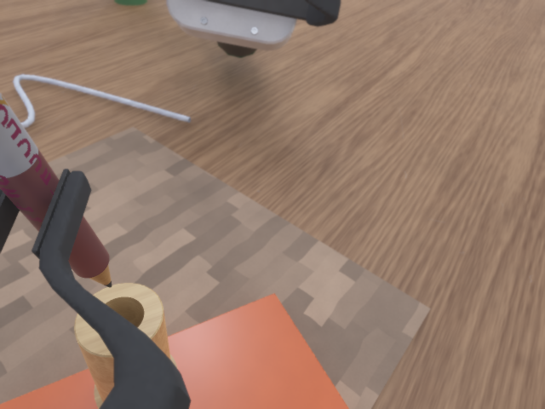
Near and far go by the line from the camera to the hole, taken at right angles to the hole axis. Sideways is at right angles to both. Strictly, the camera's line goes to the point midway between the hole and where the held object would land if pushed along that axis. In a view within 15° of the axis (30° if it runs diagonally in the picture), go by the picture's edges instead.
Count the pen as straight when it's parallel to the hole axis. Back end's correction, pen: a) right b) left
a
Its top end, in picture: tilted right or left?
left
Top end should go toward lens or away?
away
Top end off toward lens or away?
toward
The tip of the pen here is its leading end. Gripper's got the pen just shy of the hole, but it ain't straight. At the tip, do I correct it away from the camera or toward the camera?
Toward
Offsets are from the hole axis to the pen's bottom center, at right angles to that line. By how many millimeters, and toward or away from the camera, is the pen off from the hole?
2.3 mm away from the camera.
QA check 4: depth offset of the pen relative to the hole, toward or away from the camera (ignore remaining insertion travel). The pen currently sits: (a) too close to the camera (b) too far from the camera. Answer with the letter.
b
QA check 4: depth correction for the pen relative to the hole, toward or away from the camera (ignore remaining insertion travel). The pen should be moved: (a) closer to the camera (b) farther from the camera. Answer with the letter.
a
